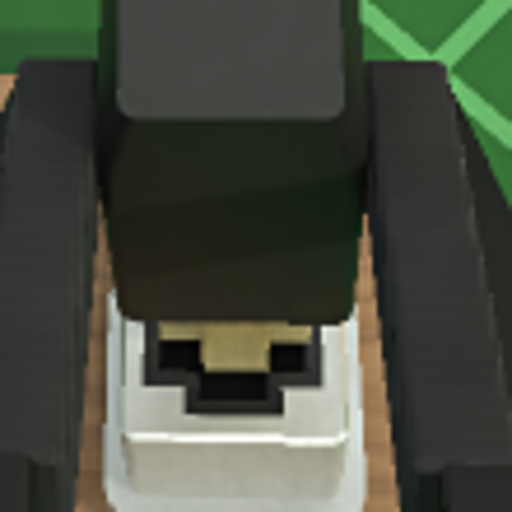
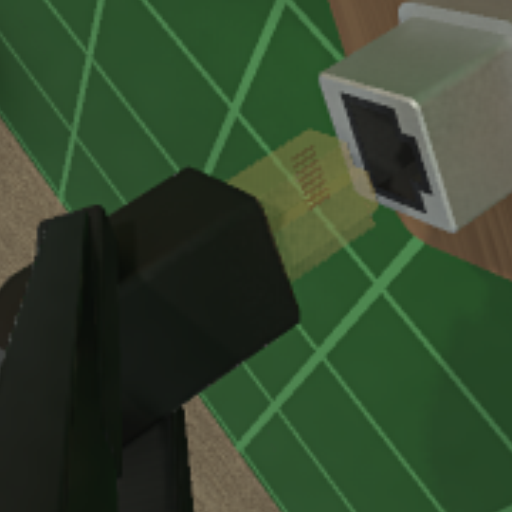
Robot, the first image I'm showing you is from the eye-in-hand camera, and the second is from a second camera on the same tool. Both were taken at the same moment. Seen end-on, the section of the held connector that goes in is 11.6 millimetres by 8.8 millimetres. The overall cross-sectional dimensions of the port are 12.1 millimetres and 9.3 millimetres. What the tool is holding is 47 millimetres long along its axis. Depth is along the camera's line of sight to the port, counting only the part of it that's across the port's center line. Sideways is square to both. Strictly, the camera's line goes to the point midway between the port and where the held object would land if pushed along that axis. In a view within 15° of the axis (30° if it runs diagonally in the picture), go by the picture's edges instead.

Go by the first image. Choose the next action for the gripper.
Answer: It's lined up and straight, so slide it straight in.

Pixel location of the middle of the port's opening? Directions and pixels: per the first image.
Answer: [232, 327]

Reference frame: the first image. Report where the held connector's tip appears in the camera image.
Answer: [235, 299]

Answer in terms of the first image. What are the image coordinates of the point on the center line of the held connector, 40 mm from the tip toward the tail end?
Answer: [230, 76]

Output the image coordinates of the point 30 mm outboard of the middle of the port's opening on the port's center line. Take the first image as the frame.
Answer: [229, 179]

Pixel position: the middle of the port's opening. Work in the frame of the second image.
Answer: [382, 151]

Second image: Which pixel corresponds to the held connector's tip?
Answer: [342, 175]

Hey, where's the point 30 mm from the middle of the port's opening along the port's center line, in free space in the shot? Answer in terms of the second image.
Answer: [186, 281]

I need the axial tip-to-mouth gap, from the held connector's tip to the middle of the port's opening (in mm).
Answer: 6.3 mm

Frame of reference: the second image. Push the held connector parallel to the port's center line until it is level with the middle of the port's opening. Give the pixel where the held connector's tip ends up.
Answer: [382, 150]

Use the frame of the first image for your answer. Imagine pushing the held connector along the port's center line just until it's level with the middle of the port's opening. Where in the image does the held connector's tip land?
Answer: [235, 327]
